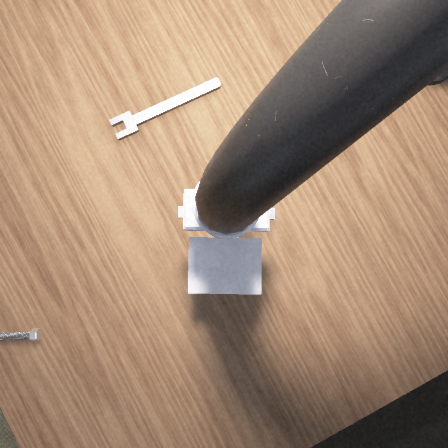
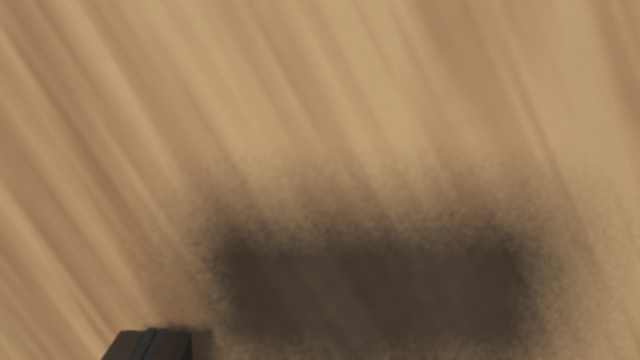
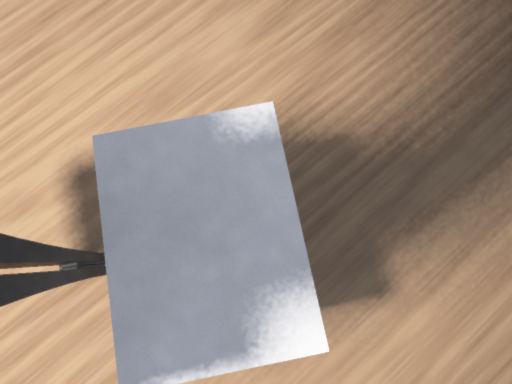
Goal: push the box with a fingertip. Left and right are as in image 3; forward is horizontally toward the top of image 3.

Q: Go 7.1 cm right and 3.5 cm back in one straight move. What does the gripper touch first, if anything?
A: The box
